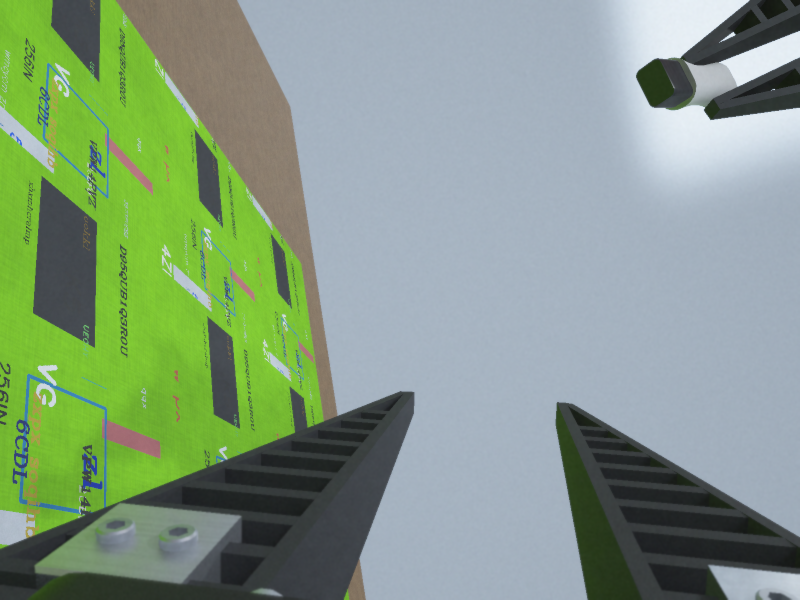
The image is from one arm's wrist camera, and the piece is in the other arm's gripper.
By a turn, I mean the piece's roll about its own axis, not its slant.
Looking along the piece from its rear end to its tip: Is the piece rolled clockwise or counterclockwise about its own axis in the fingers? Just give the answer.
Counterclockwise

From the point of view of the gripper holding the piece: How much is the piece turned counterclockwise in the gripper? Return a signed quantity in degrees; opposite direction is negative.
7

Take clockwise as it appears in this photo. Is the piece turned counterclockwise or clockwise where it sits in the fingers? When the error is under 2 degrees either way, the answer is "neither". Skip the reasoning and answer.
Clockwise
